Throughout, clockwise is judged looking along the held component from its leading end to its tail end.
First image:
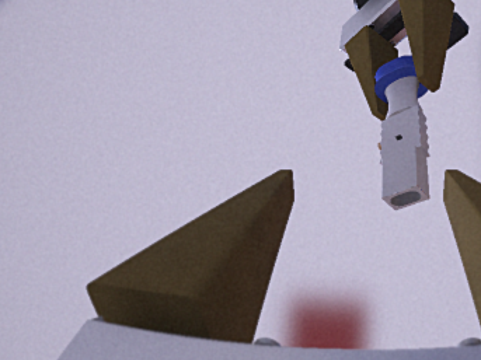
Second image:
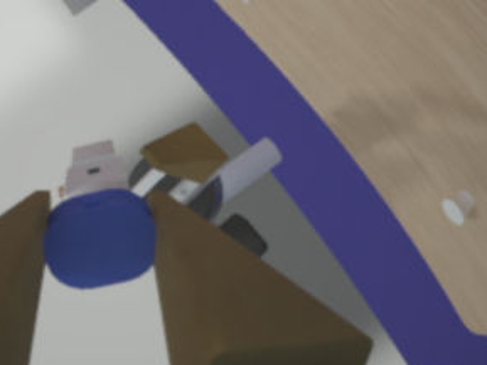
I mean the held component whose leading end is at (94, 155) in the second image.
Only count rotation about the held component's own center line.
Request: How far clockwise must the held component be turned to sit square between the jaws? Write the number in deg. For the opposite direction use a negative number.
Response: -13
